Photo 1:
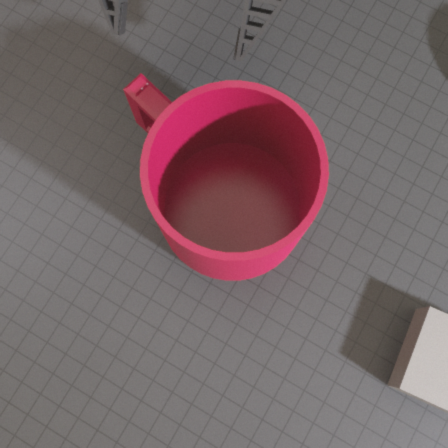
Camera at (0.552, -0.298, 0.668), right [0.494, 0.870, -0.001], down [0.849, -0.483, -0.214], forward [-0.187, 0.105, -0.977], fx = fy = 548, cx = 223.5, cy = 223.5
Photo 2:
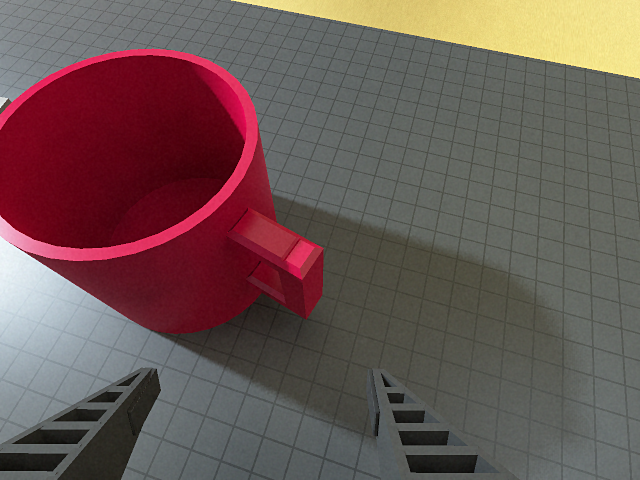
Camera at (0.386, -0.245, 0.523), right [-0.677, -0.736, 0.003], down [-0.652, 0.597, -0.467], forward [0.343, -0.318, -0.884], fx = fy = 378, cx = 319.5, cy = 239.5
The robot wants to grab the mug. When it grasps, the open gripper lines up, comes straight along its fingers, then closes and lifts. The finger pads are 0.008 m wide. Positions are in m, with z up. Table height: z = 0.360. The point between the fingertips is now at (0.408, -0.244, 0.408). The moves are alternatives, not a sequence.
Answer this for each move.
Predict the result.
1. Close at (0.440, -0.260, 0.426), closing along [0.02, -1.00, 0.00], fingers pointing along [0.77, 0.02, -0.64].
It slips out as the fingers close.
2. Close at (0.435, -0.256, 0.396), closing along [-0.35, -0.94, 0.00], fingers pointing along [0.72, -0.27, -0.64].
It's held firmly, and lifts cleanly.
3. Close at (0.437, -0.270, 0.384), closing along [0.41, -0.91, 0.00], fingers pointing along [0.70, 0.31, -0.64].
It's held firmly, and lifts cleanly.
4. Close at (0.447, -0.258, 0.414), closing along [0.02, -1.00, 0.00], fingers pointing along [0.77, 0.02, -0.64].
It's held firmly, and lifts cleanly.
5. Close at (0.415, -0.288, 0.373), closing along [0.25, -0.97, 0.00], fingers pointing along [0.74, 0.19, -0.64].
The fingers miss it, and close on air.
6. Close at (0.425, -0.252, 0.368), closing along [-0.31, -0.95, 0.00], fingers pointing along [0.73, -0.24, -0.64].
The fingers miss it, and close on air.
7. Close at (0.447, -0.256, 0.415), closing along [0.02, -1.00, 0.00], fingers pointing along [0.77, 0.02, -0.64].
It's held firmly, and lifts cleanly.
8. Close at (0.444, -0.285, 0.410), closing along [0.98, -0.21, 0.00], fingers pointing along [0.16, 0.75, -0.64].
A finger hits the mug on the way in.
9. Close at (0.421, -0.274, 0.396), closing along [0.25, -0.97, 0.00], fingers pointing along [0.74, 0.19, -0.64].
It's held firmly, and lifts cleanly.
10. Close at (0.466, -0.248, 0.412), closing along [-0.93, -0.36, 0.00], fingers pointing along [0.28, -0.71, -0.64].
A finger hits the mug on the way in.
